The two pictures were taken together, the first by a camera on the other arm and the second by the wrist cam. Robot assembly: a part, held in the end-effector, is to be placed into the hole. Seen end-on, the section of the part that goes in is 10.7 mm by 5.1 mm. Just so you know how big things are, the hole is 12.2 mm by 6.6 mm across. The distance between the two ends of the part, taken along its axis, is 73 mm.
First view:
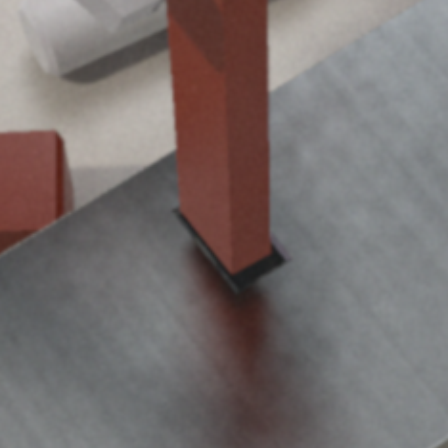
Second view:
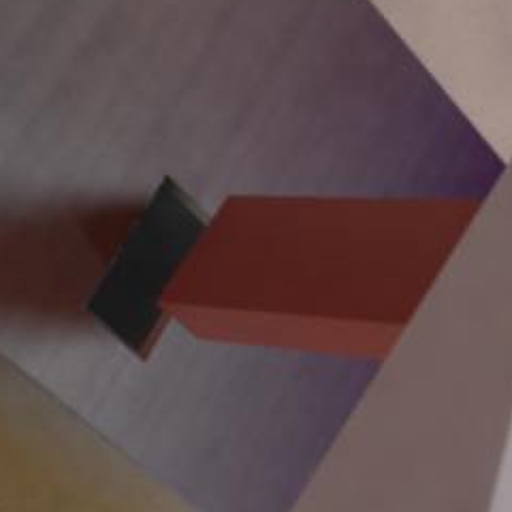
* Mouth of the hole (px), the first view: [232, 234]
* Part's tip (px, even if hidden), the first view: [225, 235]
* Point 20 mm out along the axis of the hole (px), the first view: [225, 142]
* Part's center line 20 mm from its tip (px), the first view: [220, 124]
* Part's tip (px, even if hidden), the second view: [207, 265]
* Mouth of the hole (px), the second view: [155, 267]
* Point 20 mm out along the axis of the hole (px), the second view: [331, 270]
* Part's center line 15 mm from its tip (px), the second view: [324, 273]
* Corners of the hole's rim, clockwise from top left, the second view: [167, 183], [215, 230], [143, 353], [90, 307]
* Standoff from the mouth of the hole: 4 mm
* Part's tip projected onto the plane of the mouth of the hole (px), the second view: [177, 265]
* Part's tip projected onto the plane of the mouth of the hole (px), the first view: [226, 251]
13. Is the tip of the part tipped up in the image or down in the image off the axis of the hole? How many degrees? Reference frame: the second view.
2 deg up
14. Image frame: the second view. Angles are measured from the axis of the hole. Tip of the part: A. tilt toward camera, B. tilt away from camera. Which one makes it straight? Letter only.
A
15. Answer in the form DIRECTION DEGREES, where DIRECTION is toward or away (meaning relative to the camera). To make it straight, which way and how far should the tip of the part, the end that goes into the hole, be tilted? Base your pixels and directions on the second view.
toward 6
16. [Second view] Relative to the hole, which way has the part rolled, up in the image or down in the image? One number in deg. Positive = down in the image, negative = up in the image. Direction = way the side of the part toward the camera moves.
-1
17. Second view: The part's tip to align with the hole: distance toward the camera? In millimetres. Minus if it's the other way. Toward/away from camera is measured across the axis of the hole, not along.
2
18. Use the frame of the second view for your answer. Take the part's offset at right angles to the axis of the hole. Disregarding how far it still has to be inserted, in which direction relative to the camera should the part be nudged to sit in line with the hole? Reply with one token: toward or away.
toward
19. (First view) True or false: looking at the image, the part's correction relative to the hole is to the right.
True
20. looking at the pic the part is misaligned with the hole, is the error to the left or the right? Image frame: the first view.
to the left
